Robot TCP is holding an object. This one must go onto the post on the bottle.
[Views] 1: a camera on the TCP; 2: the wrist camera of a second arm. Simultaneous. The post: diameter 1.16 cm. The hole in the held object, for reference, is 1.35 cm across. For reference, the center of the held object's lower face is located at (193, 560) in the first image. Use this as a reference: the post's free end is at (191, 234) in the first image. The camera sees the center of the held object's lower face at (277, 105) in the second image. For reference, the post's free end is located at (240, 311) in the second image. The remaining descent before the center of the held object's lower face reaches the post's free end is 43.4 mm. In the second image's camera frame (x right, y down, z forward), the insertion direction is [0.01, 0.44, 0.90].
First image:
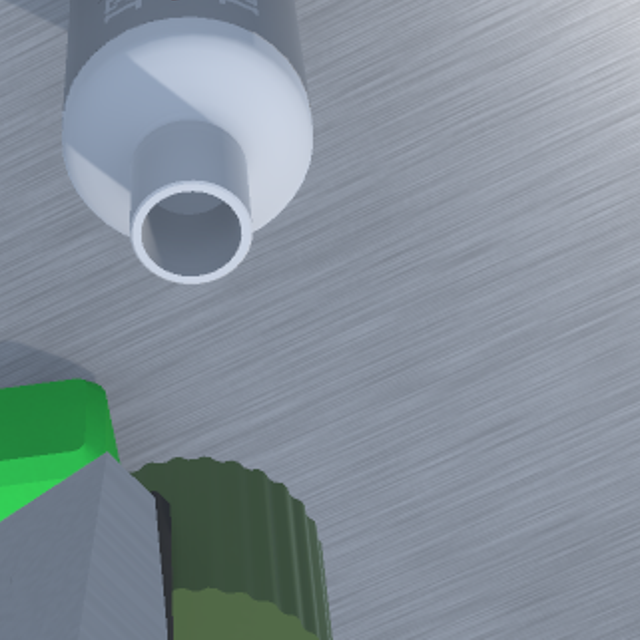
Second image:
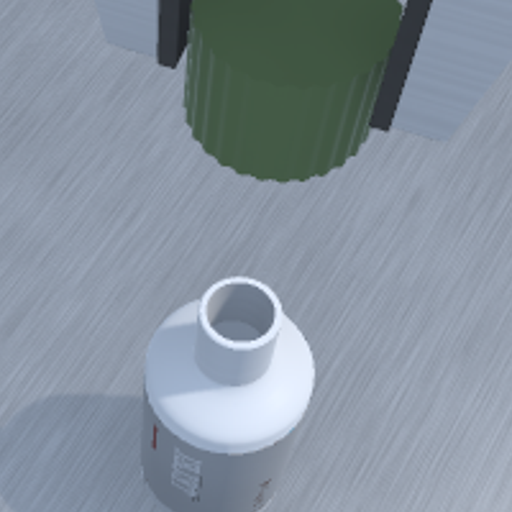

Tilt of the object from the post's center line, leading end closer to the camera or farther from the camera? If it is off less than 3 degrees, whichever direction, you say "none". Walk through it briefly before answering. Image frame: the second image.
Leading end at (277, 105)
10 mm back along its center line: (291, 35)
If it were straight, that would be at (291, 35)
The difference has a component of 0.0 px farther from the camera
At about 7.98 px/mm, that's 0.0 / 7.98 = 0.0 mm
Its back end leans asin(0.0 / 10) = 0° that way
=> none

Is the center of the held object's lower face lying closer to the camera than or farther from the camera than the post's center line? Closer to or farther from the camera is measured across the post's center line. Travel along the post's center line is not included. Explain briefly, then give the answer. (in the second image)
The second image: leading end at (277, 105), post at (240, 311)
The first image: leading end at (193, 560), post at (191, 234)
Let g be the gap along the axis, d the offset away from the second image's camera, and s the offset to the right in the second image
s ≈ -0.3 mm
In the second image it looks 21.4 mm out along the axis: 0.51 g + 0.86 d = 21.4
In the first image it looks 24.2 mm out along the axis: 0.55 g - 0.6 d + 0.58 s = 24.2
Solving: g = 43.4 mm, d = -0.8 mm
=> Closer

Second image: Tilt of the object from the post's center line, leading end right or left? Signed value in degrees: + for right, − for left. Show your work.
Leading end at (277, 105)
10 mm back along its center line: (291, 35)
If it were straight, that would be at (291, 35)
The difference has a component of 0.1 px left
At about 10.65 px/mm, that's 0.1 / 10.65 = 0.0 mm
Its back end leans asin(0.0 / 10) = 0° that way
=> 0
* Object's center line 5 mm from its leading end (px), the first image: (195, 607)
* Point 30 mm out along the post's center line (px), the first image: (199, 439)
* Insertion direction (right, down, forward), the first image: [0.00, -0.40, 0.92]
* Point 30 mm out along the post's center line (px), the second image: (266, 179)
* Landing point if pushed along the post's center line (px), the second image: (237, 317)
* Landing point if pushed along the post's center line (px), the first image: (182, 238)

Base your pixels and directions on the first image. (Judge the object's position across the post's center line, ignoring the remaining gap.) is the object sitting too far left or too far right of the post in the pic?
too far left
